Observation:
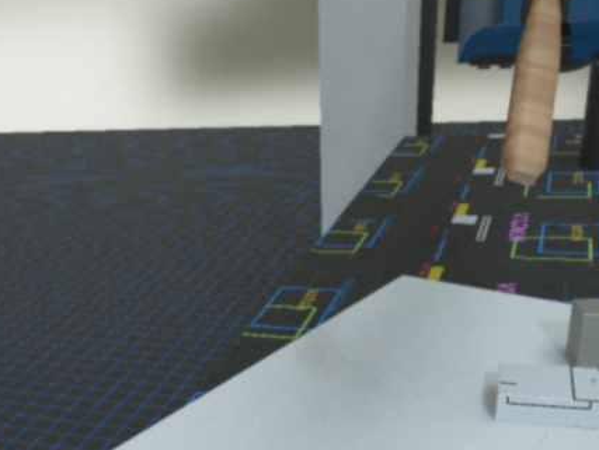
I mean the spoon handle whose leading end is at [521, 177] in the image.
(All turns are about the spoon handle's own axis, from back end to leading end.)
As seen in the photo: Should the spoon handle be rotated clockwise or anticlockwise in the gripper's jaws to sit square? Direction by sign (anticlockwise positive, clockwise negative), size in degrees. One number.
26

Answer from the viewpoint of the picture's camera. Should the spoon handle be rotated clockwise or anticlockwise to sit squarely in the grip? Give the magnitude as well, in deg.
anticlockwise, 26 degrees

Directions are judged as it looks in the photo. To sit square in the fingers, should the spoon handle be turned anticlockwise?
yes
